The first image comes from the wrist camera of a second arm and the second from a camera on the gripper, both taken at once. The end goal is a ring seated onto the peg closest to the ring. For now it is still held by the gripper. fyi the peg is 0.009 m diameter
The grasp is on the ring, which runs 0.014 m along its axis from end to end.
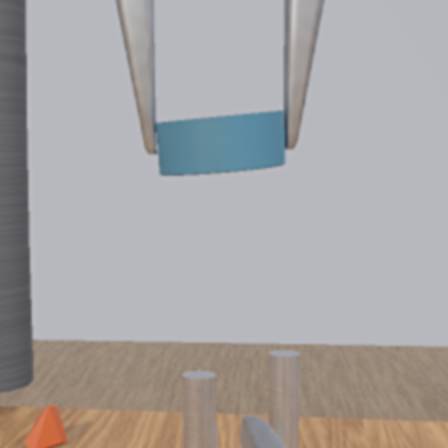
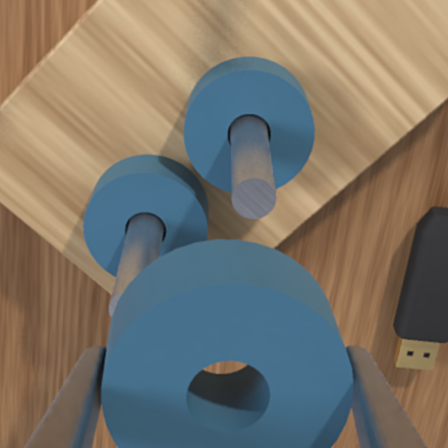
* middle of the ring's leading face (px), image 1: x=221, y=169
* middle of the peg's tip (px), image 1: x=199, y=374
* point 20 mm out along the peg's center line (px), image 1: x=198, y=301
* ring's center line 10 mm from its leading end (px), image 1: x=219, y=130
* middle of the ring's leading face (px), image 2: x=222, y=341
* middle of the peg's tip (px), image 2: x=254, y=198
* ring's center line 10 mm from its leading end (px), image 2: x=226, y=381
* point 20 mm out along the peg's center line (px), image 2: x=257, y=243
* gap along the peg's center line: 54.8 mm
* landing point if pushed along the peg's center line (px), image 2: x=223, y=190
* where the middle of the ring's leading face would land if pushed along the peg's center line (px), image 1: x=222, y=376
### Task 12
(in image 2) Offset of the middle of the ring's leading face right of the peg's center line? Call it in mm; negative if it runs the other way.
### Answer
-6.1
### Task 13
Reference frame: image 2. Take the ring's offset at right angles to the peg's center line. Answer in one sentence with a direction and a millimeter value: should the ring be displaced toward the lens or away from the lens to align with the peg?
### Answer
It should be displaced 2.0 mm away from the lens.
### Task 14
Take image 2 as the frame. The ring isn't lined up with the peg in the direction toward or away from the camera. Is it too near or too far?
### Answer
Too near
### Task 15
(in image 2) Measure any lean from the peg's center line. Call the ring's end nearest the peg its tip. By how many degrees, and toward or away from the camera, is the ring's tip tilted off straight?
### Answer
2 degrees, away from the camera.
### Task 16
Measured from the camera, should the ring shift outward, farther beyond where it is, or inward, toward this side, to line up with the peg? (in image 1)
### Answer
Outward
